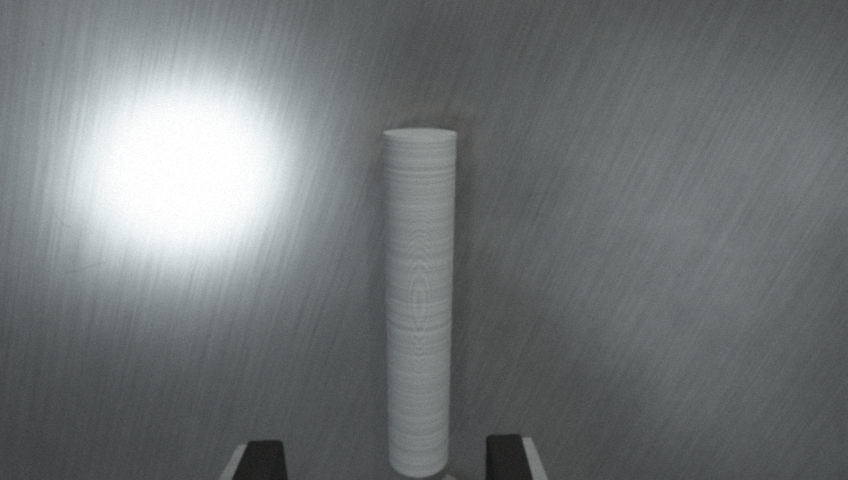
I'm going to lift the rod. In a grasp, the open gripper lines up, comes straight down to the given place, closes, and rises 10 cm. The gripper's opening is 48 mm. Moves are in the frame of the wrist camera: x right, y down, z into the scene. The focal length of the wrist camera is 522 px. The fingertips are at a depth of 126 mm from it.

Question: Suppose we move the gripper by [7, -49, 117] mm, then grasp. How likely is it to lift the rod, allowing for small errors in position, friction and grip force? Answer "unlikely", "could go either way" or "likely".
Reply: could go either way

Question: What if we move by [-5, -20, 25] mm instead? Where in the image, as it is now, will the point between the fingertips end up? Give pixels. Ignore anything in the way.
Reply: [375, 357]

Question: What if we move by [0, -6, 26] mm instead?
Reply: [392, 407]

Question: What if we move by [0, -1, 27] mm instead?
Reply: [392, 422]

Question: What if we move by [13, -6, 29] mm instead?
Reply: [437, 403]

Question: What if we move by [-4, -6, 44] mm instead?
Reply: [384, 389]

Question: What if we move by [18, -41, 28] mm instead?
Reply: [453, 286]

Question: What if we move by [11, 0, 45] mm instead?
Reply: [430, 405]
